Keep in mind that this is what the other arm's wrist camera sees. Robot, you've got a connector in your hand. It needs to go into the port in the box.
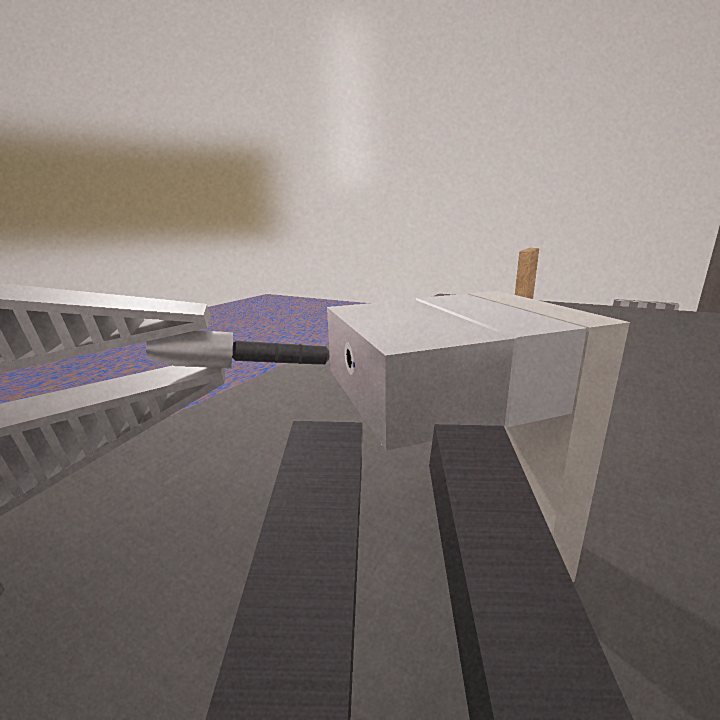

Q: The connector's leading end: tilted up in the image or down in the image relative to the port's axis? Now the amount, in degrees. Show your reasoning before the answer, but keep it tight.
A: Leading end at [327, 355]
50 mm back along its center line: [158, 346]
If it were straight, that would be at [161, 376]
The difference has a component of 29.4 px up in the image
At about 3.45 px/mm, that's 29.4 / 3.45 = 8.5 mm
Its rear end leans asin(8.5 / 50) = 10° that way, so its leading end points down in the image
=> 10° down
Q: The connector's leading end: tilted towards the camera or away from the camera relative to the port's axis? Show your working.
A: If it were straight, the connector would be seen about 79° from end-on
It's seen about 76° from end-on
Its rear end leans 79 - 76 = 3° towards the camera, so its leading end points away from the camera
=> away
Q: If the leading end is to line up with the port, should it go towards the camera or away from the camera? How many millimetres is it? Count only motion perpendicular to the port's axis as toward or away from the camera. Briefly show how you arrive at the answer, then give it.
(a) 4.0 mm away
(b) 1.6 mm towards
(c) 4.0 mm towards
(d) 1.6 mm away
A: Leading end at [327, 355], port at [349, 358]
Gap along the axis ≈ 8.2 mm
Pushed straight in, it lands at [351, 352]
Its miss has a component of 2.9 px towards the camera
Scale that way ≈ 0.73 px/mm
Offset = 2.9 / 0.73 = 4.0 mm
=> a
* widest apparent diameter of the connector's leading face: 13 px
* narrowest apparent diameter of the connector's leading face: 3 px
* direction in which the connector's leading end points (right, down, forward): [0.93, 0.05, 0.36]
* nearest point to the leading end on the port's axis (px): [326, 361]
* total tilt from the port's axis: 10°
